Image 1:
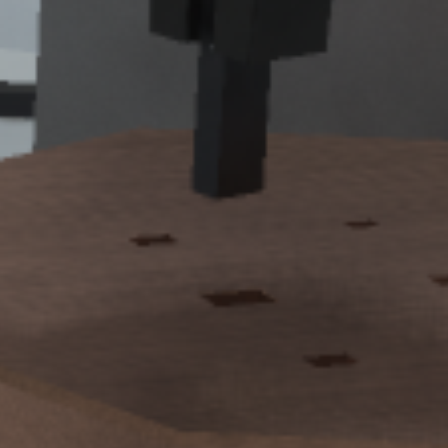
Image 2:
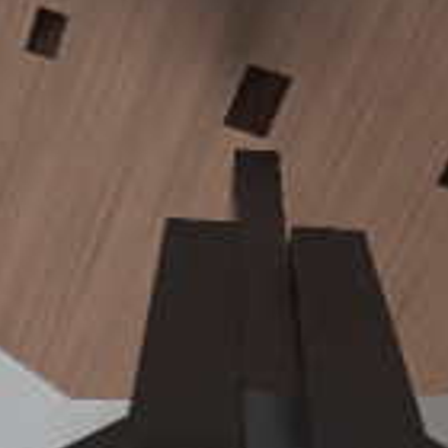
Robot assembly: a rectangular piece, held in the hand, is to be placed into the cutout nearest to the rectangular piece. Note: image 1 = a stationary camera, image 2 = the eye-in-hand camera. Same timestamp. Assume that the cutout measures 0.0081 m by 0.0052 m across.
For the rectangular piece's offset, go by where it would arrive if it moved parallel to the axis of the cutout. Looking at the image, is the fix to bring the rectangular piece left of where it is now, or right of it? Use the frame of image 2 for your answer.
The fix is to bring it right.
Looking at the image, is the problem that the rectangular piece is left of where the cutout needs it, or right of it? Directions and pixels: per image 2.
It's left of it.
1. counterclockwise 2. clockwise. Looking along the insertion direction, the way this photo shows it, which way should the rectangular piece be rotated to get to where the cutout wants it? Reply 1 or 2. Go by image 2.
2
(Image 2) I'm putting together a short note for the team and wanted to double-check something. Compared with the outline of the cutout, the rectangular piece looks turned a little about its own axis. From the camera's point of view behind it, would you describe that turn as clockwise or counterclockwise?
Counterclockwise
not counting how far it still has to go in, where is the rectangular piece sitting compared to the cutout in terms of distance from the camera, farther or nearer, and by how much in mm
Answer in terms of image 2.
farther, 2.2 mm
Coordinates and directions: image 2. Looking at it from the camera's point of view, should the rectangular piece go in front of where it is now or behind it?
front
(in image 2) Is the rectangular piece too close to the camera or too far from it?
Too far
